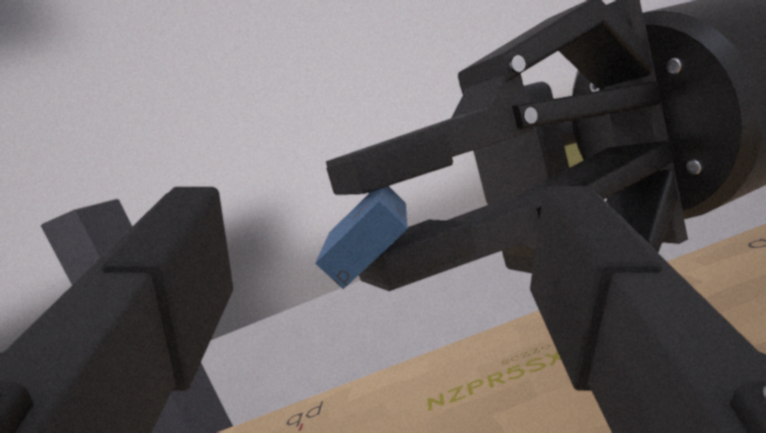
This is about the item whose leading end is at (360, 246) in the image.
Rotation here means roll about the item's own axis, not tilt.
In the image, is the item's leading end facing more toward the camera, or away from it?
Toward

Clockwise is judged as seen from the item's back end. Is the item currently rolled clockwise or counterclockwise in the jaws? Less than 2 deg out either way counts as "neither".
Clockwise

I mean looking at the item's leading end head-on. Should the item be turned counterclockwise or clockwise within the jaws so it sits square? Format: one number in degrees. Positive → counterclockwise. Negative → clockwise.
-29.3
